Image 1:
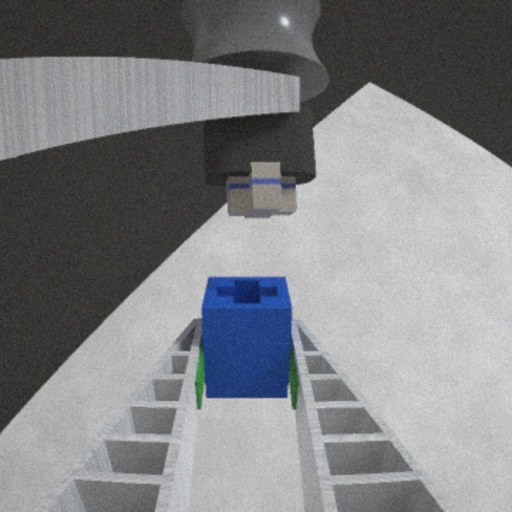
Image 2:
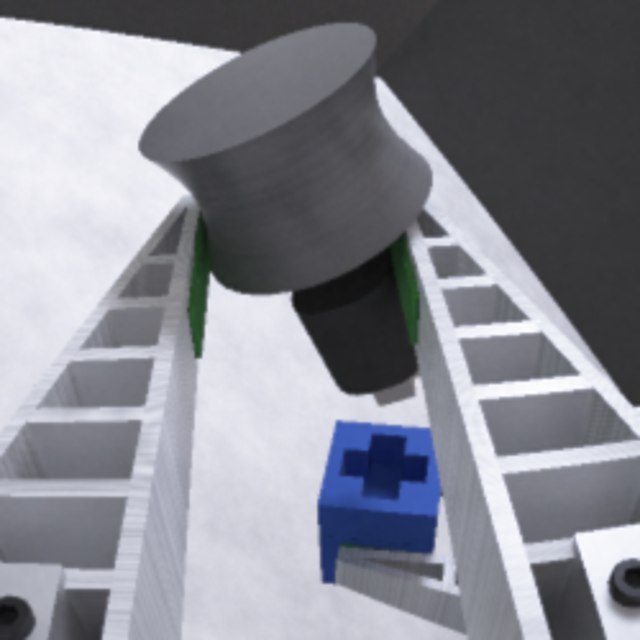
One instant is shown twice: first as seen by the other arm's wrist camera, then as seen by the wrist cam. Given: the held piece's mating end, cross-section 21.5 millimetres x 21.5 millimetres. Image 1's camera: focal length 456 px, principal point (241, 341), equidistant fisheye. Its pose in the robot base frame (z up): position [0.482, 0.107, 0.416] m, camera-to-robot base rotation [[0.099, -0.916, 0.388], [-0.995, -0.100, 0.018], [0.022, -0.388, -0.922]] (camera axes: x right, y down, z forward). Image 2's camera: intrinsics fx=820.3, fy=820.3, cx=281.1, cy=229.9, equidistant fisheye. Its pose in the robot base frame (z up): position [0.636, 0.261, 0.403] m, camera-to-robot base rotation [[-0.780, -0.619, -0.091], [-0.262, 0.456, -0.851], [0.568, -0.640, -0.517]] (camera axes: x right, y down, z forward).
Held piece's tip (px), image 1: (262, 213)
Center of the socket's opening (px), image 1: (246, 291)
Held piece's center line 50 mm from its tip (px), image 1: (254, 76)
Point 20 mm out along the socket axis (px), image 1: (246, 236)
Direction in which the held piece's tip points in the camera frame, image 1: [0.04, 0.99, 0.13]
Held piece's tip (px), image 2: (396, 371)
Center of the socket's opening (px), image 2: (384, 465)
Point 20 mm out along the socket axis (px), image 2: (386, 410)
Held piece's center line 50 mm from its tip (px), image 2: (311, 200)
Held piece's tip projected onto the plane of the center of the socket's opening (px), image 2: (393, 452)
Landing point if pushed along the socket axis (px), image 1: (261, 293)

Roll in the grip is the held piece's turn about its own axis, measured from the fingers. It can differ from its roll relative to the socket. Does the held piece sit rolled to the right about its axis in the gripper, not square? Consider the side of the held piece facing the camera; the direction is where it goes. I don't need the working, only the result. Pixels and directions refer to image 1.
No

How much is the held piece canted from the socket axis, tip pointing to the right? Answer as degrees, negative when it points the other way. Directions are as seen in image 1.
3

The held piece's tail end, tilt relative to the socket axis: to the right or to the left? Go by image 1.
Left

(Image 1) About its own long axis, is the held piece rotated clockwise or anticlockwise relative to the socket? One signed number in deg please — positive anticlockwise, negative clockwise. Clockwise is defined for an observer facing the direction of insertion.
8

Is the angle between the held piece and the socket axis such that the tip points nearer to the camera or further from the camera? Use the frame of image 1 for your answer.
Nearer

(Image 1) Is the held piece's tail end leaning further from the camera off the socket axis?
Yes

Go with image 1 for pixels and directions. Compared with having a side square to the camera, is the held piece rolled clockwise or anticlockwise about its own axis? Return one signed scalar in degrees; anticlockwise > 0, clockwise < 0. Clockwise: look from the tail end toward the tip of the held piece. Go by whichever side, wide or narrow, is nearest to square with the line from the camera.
10

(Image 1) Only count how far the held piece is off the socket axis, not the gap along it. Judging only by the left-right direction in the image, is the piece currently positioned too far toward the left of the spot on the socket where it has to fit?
No

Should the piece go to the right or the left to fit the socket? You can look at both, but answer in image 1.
It should go to the left.

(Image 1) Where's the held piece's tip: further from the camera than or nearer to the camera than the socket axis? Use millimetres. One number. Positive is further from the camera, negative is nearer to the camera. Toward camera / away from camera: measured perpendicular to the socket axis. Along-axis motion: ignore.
-2

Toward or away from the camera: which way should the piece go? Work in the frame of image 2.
Toward the camera
